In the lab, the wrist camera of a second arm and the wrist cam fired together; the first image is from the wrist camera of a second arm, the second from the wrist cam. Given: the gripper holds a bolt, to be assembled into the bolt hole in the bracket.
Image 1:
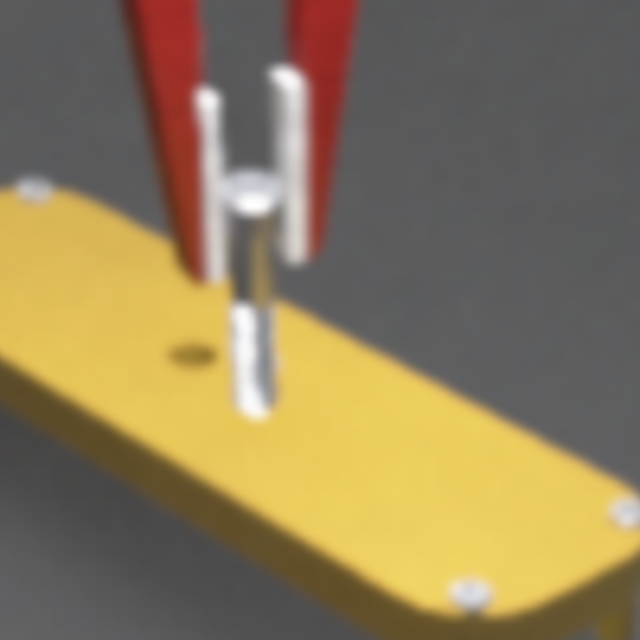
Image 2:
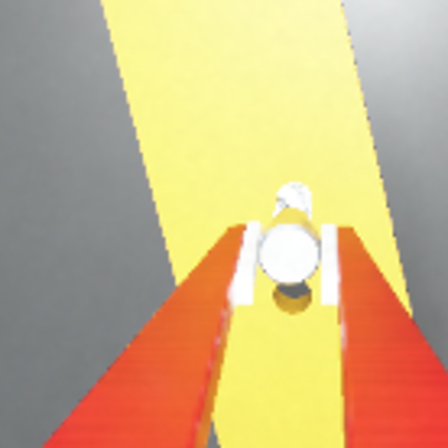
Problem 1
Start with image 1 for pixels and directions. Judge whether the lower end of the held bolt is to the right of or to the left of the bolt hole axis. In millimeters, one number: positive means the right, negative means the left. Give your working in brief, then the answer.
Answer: Tip at (255, 403), bolt hole at (193, 355)
Gap along the axis ≈ 1.9 mm
Pushed straight in, it lands at (255, 416)
Its miss has a component of 61.8 px to the right
Scale that way ≈ 7.54 px/mm
Offset = 61.8 / 7.54 = 8.2 mm
Final answer: 8.2

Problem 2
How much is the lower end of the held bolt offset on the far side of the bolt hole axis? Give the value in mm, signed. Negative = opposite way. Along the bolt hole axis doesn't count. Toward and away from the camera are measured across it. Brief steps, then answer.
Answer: Image 1: tip at (255, 403), bolt hole at (193, 355)
Image 2: tip at (294, 198), bolt hole at (292, 295)
Let g be the gap along the axis, d the offset away from image 1's camera, and s the offset to the right in image 1
s ≈ 8.2 mm
In image 1 it looks -5.9 mm out along the axis: 0.89 g + 0.46 d - 0.01 s = -5.9
In image 2 it looks -16.3 mm out along the axis: 0.36 g + 0.88 d - 0.32 s = -16.3
Solving: g = 1.9 mm, d = -16.3 mm
Final answer: -16.3

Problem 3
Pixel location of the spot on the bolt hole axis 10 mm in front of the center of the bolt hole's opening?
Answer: (192, 286)

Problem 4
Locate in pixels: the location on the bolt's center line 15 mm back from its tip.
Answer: (252, 295)

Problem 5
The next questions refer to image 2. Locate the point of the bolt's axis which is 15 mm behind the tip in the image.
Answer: (291, 225)

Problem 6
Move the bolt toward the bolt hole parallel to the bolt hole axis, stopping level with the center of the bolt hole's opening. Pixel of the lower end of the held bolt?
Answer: (294, 195)

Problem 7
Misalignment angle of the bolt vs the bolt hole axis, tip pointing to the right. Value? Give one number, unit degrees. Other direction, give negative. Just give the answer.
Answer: -2
